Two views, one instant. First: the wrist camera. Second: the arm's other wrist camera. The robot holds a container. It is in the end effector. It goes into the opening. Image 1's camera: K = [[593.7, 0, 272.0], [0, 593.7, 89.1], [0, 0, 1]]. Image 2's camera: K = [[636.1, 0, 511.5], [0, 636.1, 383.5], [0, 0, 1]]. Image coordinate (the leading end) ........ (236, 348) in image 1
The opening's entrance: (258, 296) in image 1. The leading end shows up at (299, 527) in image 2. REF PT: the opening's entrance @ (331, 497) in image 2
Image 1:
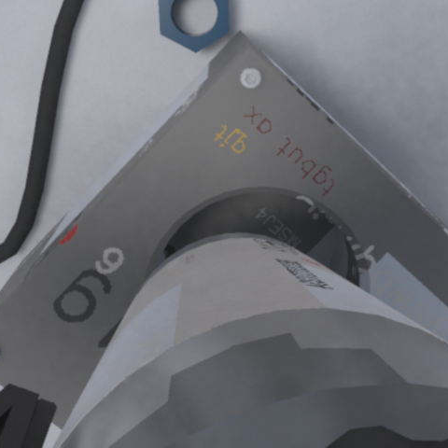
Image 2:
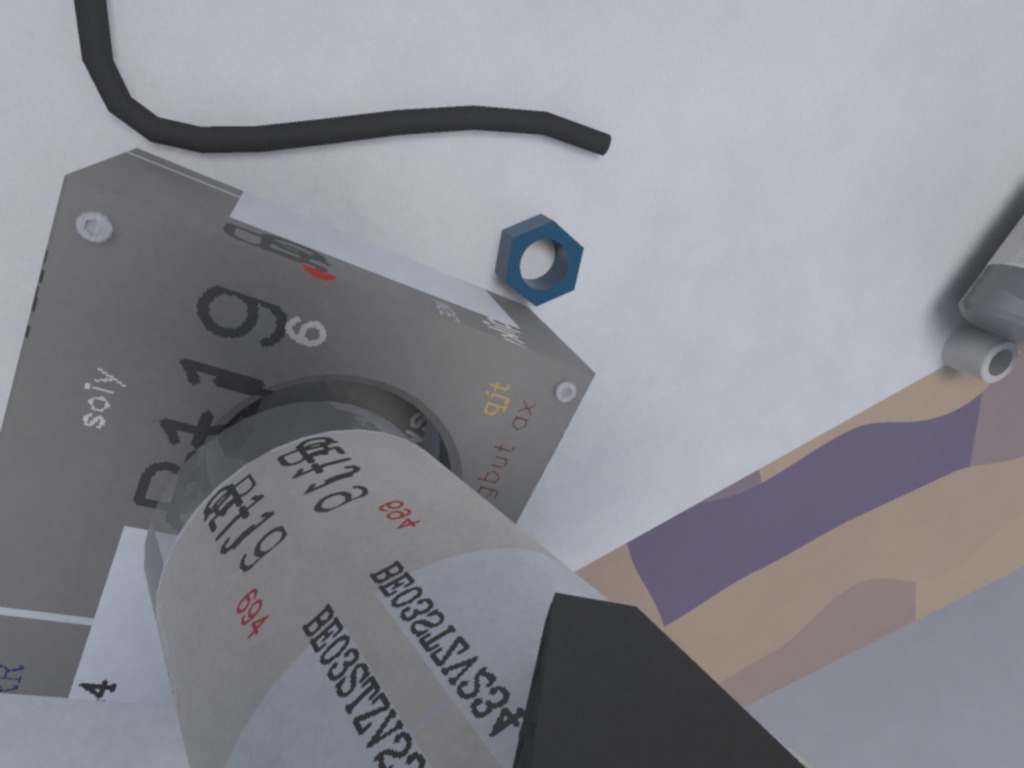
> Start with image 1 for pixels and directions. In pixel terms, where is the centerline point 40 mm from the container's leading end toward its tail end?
(254, 422)
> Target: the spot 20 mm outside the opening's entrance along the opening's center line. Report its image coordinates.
(265, 346)
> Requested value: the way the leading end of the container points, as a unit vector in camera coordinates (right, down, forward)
[-0.13, 0.16, 0.98]
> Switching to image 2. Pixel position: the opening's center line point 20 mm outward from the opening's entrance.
(336, 562)
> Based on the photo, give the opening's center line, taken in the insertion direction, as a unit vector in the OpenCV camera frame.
[-0.29, -0.41, 0.87]
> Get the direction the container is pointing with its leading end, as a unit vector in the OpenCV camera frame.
[-0.57, -0.30, 0.77]
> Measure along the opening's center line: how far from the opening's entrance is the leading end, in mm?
14.0 mm
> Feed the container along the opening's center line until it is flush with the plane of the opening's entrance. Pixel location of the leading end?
(299, 483)
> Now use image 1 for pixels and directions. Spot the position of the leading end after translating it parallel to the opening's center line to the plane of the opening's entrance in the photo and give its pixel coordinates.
(234, 313)
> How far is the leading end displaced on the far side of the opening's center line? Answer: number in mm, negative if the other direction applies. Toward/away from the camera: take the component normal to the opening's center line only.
+3.5
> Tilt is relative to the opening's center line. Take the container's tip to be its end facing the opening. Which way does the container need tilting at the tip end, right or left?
Right
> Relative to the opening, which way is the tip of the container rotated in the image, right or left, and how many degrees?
Left, 4 degrees
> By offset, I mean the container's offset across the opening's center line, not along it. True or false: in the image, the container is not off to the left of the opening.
False
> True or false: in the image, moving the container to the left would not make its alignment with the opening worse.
False
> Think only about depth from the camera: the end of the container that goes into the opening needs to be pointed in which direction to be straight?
Toward the camera
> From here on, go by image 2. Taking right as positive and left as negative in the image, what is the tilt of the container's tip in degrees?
-18°
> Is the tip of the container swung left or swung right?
It's swung left.
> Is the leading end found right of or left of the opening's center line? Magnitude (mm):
Left, 6.0 mm
